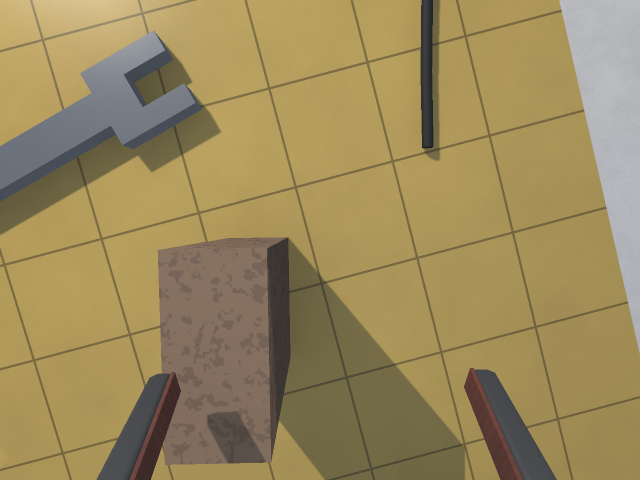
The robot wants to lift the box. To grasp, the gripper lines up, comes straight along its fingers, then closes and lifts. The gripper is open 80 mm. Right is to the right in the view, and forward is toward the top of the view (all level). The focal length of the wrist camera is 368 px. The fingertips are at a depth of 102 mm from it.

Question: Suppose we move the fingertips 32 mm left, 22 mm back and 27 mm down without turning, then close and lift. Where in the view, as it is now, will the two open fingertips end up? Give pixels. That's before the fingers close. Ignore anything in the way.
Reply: (115, 411) and (343, 407)

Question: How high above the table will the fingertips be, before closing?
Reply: 74 mm

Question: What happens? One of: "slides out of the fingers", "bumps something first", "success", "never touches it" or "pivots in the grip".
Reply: success

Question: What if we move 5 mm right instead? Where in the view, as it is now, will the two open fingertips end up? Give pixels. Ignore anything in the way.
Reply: (195, 381) and (483, 377)

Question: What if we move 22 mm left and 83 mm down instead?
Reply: (195, 310) and (355, 308)
